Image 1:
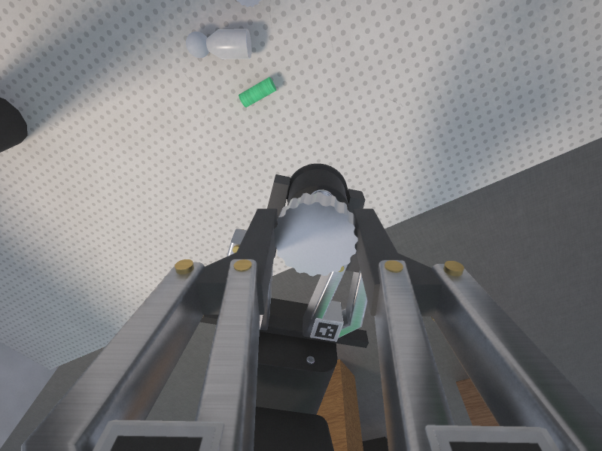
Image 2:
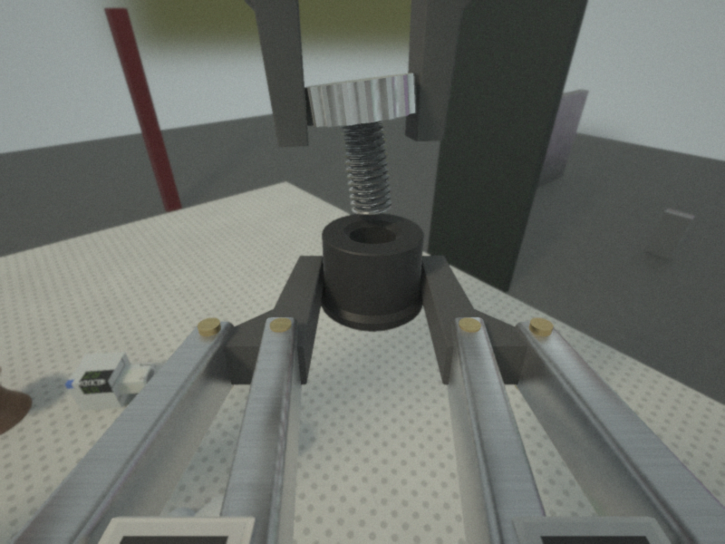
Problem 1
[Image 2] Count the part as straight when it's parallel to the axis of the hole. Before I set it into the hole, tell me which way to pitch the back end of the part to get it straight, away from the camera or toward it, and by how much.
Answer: Toward the camera by 2°
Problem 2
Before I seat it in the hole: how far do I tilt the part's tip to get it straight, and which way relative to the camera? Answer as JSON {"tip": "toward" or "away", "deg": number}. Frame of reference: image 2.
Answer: {"tip": "away", "deg": 2}
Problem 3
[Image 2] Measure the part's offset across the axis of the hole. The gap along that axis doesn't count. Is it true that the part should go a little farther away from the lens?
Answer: No
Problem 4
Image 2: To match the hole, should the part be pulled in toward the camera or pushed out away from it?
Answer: Pulled in
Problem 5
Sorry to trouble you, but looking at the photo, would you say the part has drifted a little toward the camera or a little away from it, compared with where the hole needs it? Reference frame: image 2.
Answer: away
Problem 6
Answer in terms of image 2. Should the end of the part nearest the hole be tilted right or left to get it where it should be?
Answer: left
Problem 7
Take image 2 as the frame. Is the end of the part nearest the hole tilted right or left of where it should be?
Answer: right
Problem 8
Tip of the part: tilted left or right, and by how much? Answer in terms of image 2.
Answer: Right by 7°
